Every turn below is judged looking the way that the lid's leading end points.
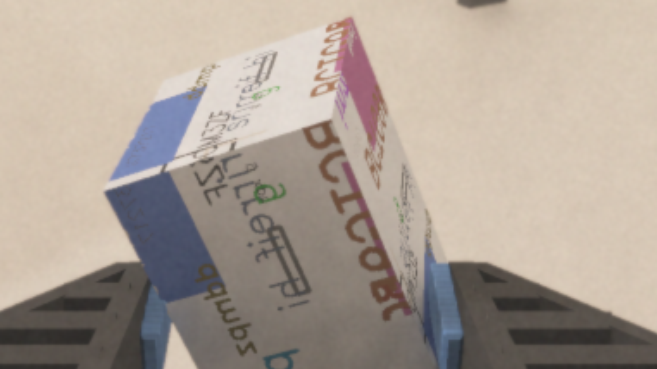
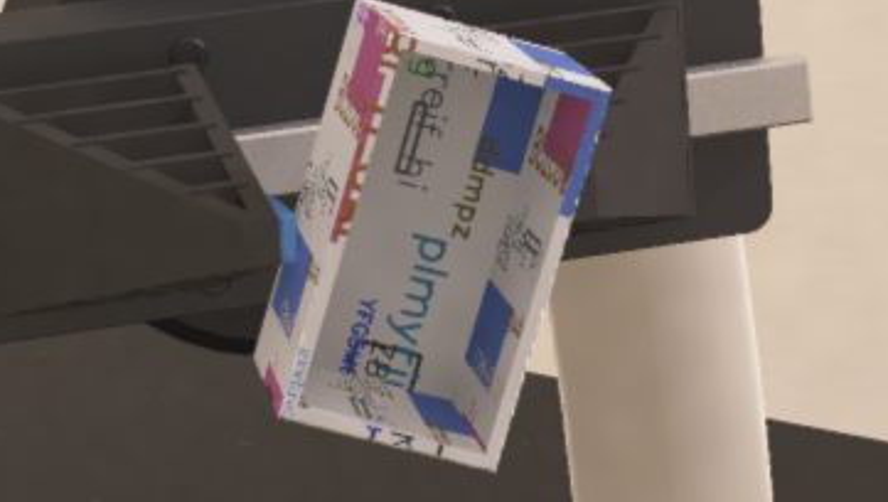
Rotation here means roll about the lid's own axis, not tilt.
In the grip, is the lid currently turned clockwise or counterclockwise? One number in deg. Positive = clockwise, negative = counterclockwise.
-22
